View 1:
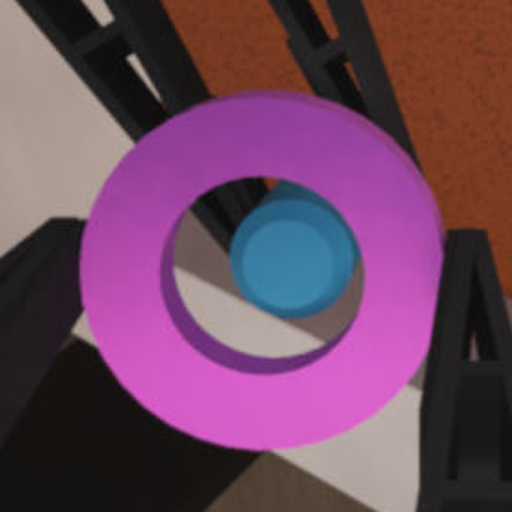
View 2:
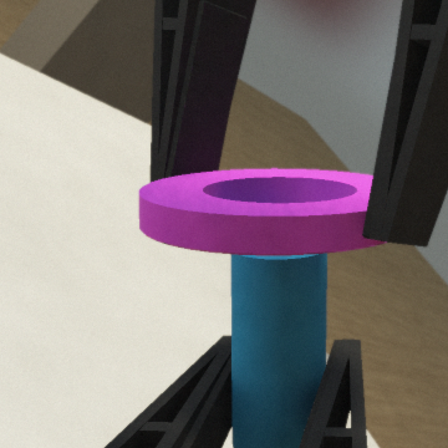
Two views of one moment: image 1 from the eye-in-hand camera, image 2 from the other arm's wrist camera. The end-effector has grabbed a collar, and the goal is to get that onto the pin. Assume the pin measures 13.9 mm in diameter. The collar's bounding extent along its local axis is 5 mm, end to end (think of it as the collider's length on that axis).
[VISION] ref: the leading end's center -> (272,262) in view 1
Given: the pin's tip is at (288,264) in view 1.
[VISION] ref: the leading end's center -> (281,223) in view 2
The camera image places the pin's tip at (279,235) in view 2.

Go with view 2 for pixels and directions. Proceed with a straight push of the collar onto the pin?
Yes. It's lined up and straight, so slide it straight on.
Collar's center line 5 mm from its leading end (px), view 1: (262,276)
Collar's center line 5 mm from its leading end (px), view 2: (281,189)
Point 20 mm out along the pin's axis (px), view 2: (280,98)
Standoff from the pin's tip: 0.0021 m
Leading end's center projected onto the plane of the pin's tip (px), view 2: (281,237)
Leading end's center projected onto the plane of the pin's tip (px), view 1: (276,256)
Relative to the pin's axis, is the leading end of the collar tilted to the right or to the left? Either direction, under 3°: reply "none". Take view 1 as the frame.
none
